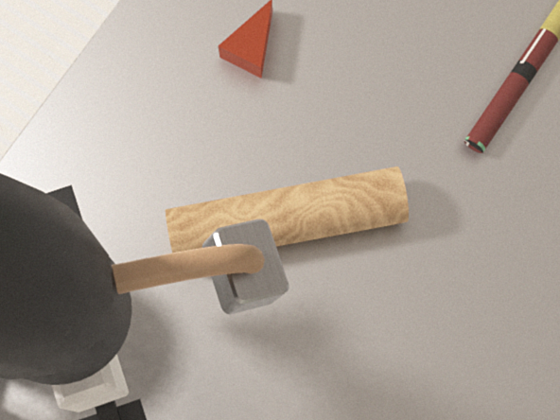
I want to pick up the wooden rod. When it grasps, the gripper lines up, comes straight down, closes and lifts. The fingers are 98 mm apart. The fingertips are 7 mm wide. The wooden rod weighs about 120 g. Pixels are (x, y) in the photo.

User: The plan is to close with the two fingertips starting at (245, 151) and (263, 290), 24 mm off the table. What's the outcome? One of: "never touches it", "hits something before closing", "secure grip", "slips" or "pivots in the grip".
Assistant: secure grip
